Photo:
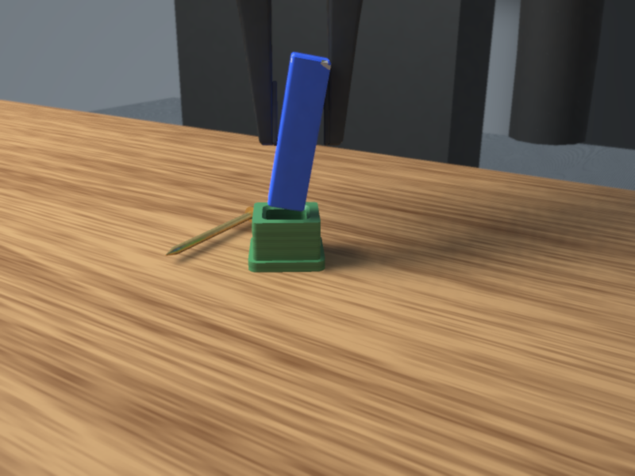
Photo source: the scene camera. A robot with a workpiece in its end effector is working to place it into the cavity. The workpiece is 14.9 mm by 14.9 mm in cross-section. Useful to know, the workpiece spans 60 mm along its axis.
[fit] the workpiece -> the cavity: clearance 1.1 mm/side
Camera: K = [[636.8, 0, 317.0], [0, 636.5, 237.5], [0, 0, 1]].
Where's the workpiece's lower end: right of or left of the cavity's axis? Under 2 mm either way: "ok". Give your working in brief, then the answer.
Tip at [285, 204], cavity at [286, 212]
Gap along the axis ≈ 4.8 mm
Pushed straight in, it lands at [285, 215]
Its miss has a component of 0.3 px left
Scale that way ≈ 2.4 px/mm
Offset = 0.3 / 2.4 = 0.1 mm
Final answer: ok
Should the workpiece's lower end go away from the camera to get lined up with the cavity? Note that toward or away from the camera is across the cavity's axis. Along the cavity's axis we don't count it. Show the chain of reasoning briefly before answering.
Tip at [285, 204], cavity at [286, 212]
Gap along the axis ≈ 4.8 mm
Pushed straight in, it lands at [285, 215]
Its miss has a component of 3.1 px towards the camera
Scale that way ≈ 0.76 px/mm
Offset = 3.1 / 0.76 = 4.1 mm
Final answer: yes
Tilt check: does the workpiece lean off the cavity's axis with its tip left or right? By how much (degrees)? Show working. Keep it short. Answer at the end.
Tip at [285, 204]
50 mm back along its center line: [306, 81]
If it were straight, that would be at [284, 79]
The difference has a component of 22.4 px right
At about 2.6 px/mm, that's 22.4 / 2.6 = 8.6 mm
Its top leans asin(8.6 / 50) = 10° that way, so its tip points left
Final answer: left, 10°
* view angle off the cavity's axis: 72°
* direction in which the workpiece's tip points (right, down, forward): [-0.18, 0.93, 0.33]
